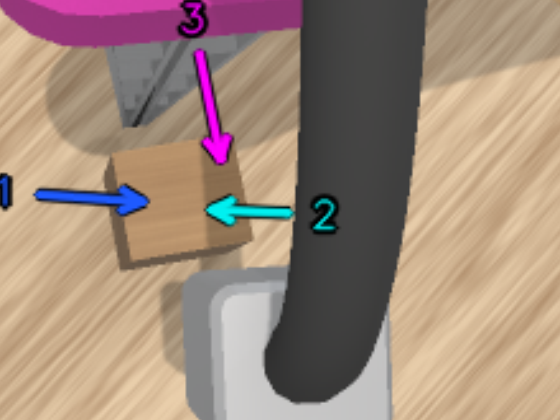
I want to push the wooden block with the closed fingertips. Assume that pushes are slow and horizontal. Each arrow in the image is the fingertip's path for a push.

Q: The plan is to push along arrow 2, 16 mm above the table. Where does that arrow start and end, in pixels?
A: From (288, 213) to (211, 209)

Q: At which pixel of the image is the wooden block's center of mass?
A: (173, 206)

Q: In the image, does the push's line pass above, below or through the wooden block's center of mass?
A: Through it

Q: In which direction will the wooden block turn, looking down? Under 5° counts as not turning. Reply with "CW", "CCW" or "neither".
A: neither
